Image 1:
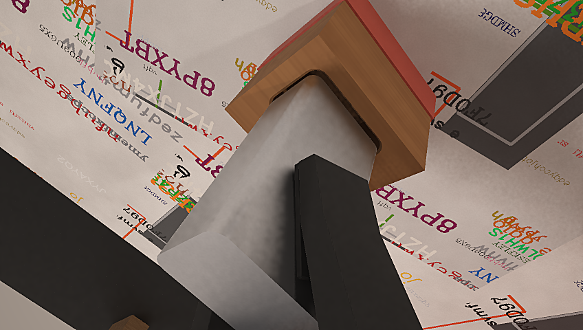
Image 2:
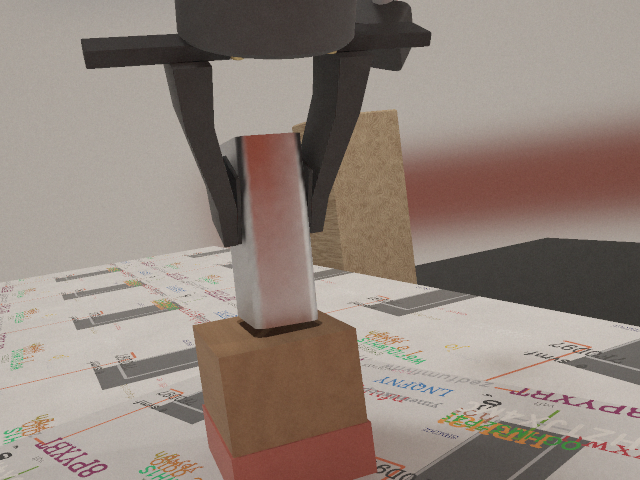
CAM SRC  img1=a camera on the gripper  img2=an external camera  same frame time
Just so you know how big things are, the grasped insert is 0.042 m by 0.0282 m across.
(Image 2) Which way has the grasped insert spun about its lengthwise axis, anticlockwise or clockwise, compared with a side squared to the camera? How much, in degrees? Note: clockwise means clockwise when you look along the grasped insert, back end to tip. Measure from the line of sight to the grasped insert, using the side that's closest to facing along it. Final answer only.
14 degrees anticlockwise

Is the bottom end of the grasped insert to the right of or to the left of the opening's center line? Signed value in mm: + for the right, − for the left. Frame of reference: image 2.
-0.3

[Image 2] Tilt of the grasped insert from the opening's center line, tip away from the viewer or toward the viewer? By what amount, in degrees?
1 degree toward

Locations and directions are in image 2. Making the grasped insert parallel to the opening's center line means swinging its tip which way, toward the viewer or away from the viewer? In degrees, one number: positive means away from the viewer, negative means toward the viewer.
1

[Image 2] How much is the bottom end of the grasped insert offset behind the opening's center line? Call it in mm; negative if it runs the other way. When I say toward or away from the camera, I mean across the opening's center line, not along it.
-0.1

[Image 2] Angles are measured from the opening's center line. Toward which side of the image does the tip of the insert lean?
Left

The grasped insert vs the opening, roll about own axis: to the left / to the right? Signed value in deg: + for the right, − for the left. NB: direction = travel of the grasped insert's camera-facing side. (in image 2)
0
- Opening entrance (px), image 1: (324,125)
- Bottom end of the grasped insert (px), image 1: (322,129)
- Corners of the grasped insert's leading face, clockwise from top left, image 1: (264,107), (315,70), (381,152), (327,178)
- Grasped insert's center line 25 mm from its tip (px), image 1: (304,166)
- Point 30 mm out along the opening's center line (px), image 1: (302,172)
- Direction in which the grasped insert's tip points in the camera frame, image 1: [0.30, -0.59, 0.75]
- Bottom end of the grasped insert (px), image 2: (276,316)
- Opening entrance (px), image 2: (277,322)
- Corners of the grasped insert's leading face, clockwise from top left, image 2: (236,314), (292,305), (321,319), (257,330)
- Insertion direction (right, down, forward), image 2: [0.13, 0.99, 0.11]
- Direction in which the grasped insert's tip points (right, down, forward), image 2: [0.10, 0.99, 0.08]
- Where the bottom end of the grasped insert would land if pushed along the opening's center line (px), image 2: (277,322)
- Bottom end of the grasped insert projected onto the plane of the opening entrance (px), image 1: (324,126)
